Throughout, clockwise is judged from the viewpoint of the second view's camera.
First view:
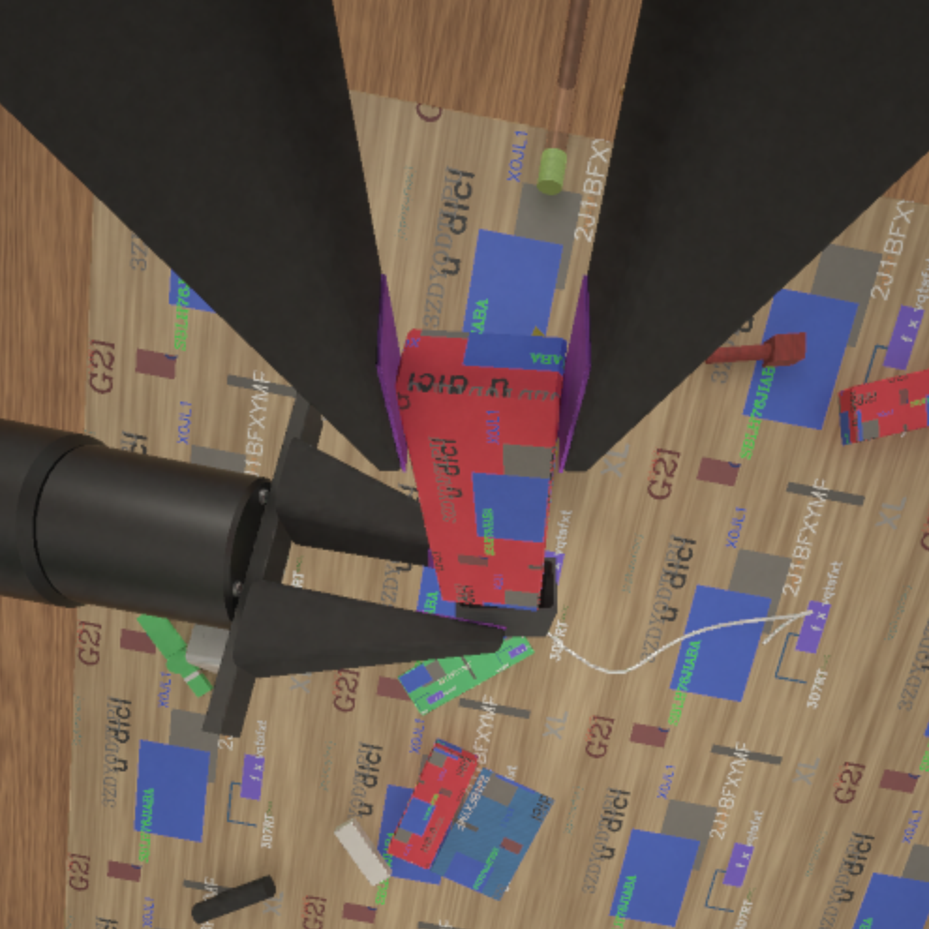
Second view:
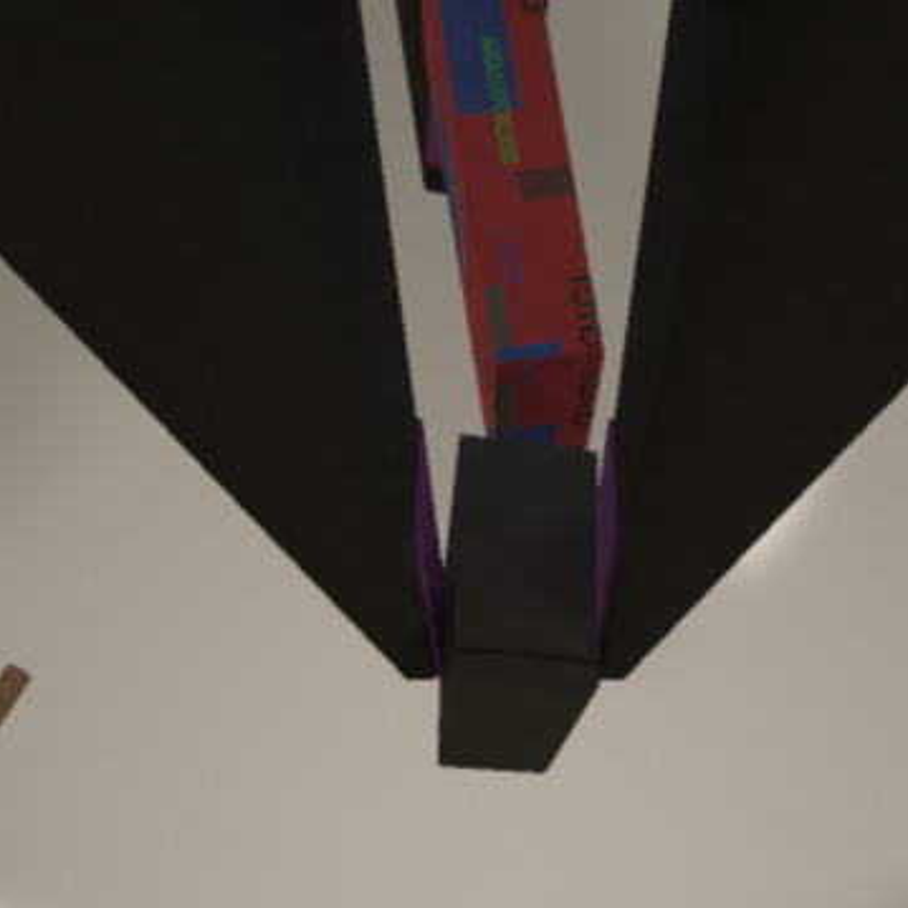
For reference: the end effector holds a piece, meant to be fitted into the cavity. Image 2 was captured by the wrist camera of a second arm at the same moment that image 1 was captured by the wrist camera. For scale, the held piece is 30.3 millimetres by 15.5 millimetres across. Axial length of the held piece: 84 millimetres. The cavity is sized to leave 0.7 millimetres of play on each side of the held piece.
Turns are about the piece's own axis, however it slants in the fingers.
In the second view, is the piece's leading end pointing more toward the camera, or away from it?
toward
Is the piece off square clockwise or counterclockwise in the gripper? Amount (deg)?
8 degrees counterclockwise
